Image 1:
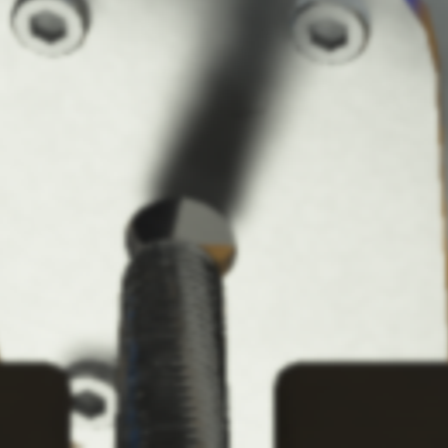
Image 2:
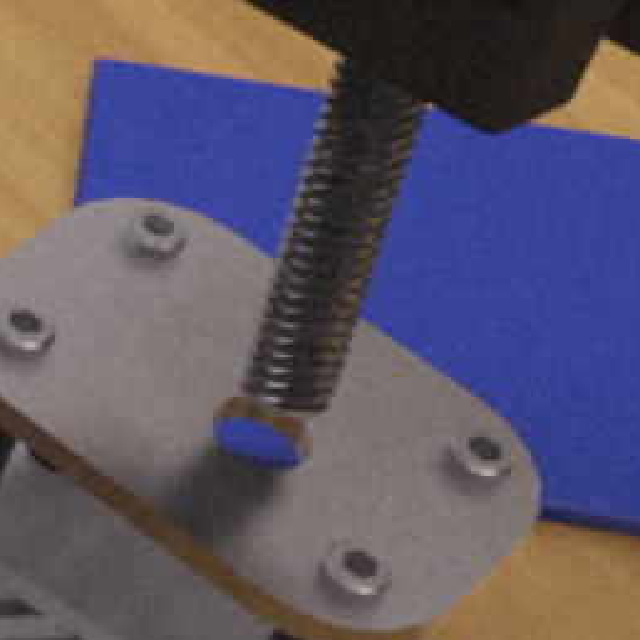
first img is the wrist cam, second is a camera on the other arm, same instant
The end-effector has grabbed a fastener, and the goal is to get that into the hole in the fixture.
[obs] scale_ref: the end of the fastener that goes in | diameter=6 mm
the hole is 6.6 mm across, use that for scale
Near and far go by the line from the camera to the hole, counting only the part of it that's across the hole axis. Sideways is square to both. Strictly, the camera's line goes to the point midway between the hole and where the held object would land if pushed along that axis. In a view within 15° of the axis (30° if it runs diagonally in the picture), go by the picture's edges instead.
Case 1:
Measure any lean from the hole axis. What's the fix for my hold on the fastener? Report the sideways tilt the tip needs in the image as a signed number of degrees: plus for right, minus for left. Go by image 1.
6°
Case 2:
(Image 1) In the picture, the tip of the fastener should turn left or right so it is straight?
right
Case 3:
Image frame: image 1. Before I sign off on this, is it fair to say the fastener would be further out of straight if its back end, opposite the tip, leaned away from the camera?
No
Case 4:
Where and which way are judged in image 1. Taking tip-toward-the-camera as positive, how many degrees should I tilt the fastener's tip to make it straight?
14 degrees
